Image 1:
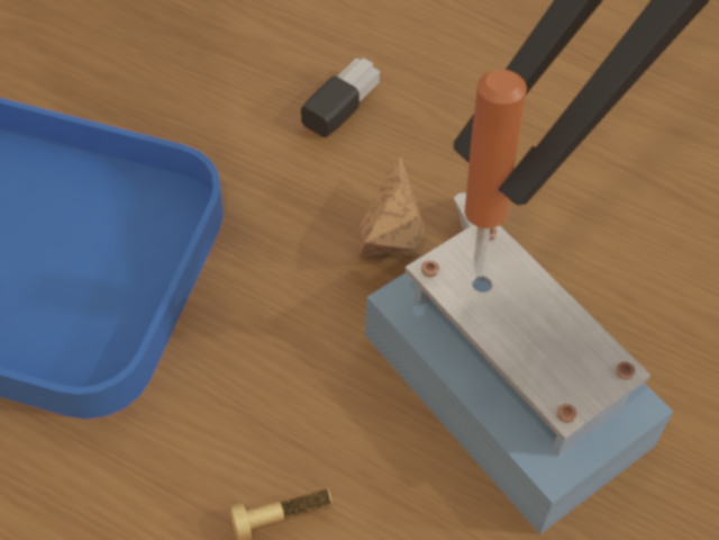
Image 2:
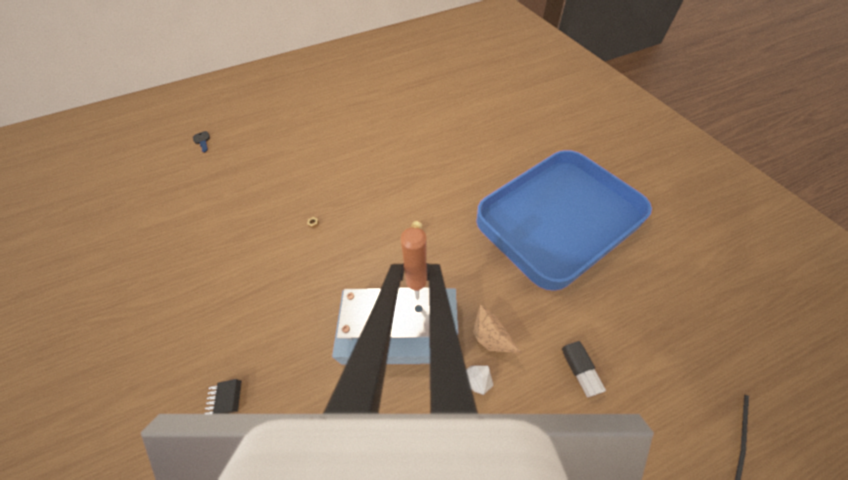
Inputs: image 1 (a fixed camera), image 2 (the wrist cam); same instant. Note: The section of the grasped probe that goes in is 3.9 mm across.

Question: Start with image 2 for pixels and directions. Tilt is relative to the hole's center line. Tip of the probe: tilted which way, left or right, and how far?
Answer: 3° to the left
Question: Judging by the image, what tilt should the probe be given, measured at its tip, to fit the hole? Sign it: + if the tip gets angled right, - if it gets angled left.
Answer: 3°
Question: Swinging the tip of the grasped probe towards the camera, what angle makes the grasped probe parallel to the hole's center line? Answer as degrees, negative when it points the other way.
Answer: 1
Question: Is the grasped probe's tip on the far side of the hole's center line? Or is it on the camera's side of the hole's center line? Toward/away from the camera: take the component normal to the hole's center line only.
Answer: far side
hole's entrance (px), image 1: (482, 283)
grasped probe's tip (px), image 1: (477, 276)
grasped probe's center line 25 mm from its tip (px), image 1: (484, 224)
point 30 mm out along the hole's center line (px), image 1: (493, 227)
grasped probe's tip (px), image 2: (417, 300)
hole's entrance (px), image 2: (418, 308)
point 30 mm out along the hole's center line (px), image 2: (414, 291)
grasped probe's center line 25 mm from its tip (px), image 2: (416, 285)
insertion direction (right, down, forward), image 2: [0.06, 0.55, 0.84]
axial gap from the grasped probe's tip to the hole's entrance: 7 mm
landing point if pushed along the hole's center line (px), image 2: (418, 304)
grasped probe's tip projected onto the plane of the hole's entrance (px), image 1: (475, 288)
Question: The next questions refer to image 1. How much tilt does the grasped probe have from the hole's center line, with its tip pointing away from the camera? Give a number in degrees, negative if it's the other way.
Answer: -2
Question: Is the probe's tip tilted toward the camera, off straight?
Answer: Yes.
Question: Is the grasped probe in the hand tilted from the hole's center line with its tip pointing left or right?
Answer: right
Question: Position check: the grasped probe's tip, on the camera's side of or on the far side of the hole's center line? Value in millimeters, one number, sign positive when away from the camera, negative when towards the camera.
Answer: -2
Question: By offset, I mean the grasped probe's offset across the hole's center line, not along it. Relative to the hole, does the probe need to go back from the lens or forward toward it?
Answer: Back from the lens, 2 mm.
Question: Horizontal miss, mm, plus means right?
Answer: -2 mm
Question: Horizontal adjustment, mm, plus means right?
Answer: 2 mm
